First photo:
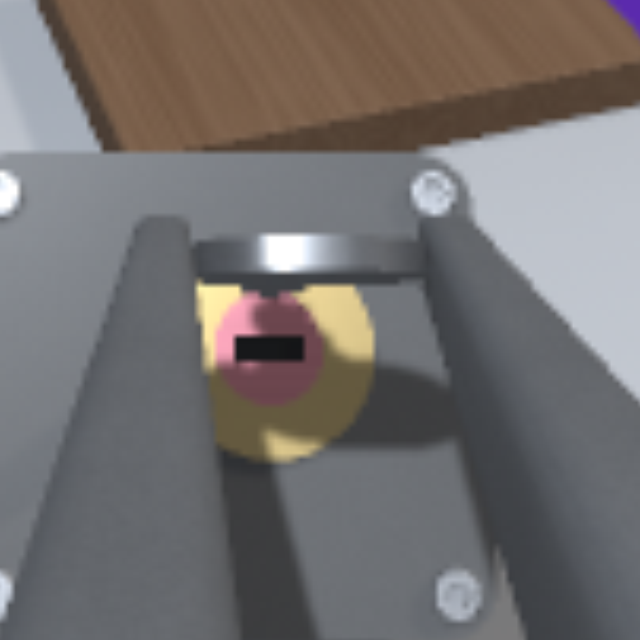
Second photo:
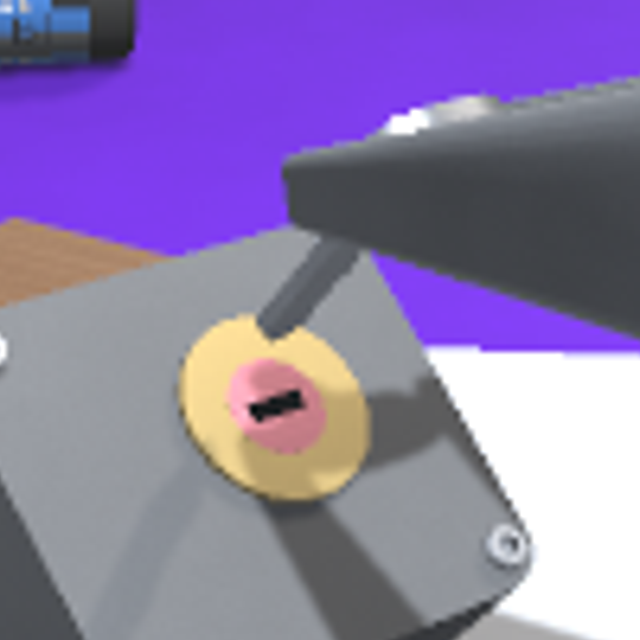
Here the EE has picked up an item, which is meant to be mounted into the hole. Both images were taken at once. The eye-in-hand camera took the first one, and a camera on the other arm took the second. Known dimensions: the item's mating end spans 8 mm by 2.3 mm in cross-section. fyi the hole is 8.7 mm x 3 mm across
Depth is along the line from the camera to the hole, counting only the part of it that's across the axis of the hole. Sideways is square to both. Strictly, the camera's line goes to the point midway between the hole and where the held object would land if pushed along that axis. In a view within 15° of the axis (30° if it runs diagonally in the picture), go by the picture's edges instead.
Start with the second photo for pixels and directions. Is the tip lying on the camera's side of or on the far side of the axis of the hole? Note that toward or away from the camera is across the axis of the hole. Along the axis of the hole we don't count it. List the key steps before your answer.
Tip at (273, 332), hole at (276, 405)
Gap along the axis ≈ 7.8 mm
Pushed straight in, it lands at (249, 361)
Its miss has a component of 15.9 px away from the camera
Scale that way ≈ 5.98 px/mm
Offset = 15.9 / 5.98 = 2.7 mm
Answer: far side
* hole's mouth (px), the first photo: (269, 347)
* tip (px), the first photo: (269, 286)
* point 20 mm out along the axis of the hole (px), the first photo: (285, 341)
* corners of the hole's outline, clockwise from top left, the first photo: (234, 335), (302, 335), (303, 360), (235, 360)
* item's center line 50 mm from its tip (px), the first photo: (319, 253)
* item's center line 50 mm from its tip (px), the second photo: (457, 114)
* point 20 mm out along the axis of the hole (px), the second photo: (343, 330)
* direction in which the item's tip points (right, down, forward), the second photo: [-0.51, 0.40, 0.76]
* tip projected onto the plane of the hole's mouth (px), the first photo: (263, 290)
